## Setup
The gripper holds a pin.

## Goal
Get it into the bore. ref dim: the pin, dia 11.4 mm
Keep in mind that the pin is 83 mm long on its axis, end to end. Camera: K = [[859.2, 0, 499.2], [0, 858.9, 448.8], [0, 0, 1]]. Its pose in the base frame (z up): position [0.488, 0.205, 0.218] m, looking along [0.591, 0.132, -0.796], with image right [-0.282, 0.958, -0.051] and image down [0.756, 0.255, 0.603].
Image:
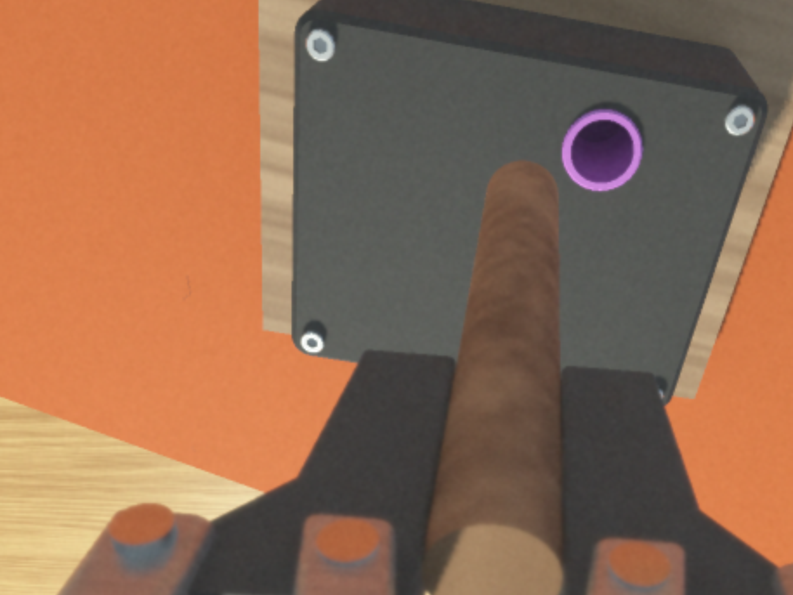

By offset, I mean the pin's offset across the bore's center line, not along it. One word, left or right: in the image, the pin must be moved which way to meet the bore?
right
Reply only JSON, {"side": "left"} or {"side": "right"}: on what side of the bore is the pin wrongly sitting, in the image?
{"side": "left"}
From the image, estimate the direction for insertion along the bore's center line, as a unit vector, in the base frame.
[0.00, 0.00, -1.00]
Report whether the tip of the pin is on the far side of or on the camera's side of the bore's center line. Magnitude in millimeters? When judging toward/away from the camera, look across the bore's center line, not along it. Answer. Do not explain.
camera's side, 6.8 mm
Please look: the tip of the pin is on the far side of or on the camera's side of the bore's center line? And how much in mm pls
camera's side, 6.8 mm
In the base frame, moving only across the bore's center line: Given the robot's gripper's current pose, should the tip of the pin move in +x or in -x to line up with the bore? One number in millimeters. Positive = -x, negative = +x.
-1.3
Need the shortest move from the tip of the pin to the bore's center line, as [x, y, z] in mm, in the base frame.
[1.3, 15.7, 0.0]
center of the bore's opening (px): [602, 152]
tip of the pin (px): [522, 196]
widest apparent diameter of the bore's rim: 65 px
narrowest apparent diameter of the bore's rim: 62 px
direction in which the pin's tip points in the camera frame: [0.05, -0.60, 0.80]
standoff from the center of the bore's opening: 39.6 mm
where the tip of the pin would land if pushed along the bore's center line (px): [528, 121]
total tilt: 0.0°
